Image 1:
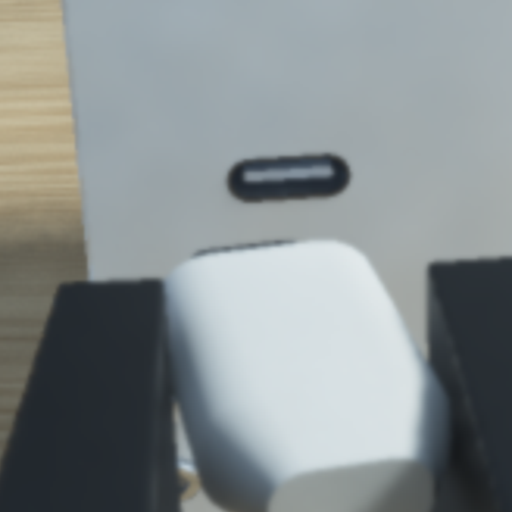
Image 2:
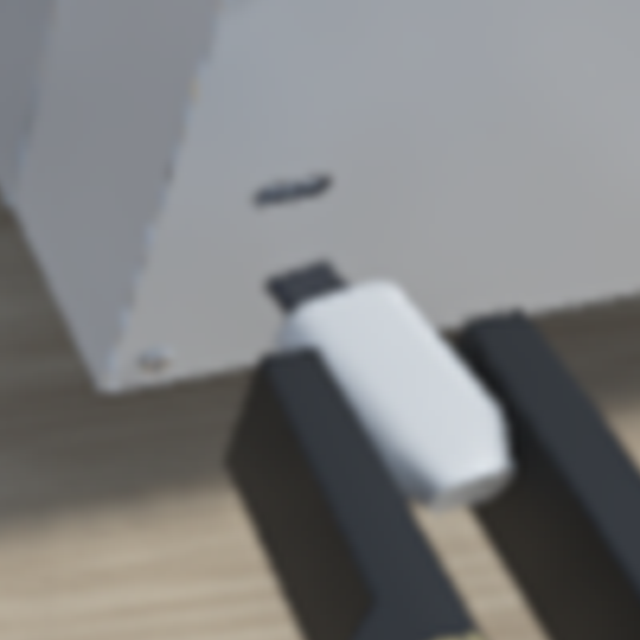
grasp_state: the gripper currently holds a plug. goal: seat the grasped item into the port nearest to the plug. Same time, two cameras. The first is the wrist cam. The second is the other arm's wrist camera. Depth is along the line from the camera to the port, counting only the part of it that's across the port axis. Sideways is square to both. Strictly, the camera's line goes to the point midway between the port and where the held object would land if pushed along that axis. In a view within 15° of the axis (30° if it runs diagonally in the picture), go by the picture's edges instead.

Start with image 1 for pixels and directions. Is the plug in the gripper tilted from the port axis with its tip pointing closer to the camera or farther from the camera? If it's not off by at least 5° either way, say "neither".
neither
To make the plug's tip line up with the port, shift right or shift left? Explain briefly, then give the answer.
Tip at (245, 259), port at (288, 178)
Gap along the axis ≈ 10.2 mm
Pushed straight in, it lands at (241, 199)
Its miss has a component of 48.8 px left
Scale that way ≈ 13.2 px/mm
Offset = 48.8 / 13.2 = 3.7 mm
So: right
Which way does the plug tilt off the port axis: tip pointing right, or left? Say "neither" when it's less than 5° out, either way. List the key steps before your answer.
Tip at (245, 259)
30 mm back along its center line: (342, 482)
If it were straight, that would be at (260, 502)
The difference has a component of 83.9 px right
At about 18.38 px/mm, that's 83.9 / 18.38 = 4.6 mm
Its back end leans asin(4.6 / 30) = 9° that way, so its tip points left
So: left
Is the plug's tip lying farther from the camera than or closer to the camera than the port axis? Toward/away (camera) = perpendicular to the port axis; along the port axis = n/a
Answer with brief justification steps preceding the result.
Image 1: tip at (245, 259), port at (288, 178)
Image 2: tip at (295, 273), port at (292, 190)
Let g be the gap along the axis, d the offset away from image 1's camera, and s the offset to the right in image 1
s ≈ -3.7 mm
In image 1 it looks 5.3 mm out along the axis: 0.41 g + 0.91 d + 0.03 s = 5.3
In image 2 it looks 8.1 mm out along the axis: 0.82 g + 0.49 d + 0.28 s = 8.1
Solving: g = 10.4 mm, d = 1.3 mm
So: farther
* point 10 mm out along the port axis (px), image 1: (296, 235)
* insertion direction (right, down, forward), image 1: [0.00, -0.29, 0.96]
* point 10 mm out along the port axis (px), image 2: (329, 256)
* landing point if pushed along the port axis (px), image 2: (258, 205)
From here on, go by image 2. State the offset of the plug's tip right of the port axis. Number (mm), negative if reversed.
-3.9
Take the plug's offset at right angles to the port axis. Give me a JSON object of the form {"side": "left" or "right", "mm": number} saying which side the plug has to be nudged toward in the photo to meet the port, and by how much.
{"side": "right", "mm": 3.9}
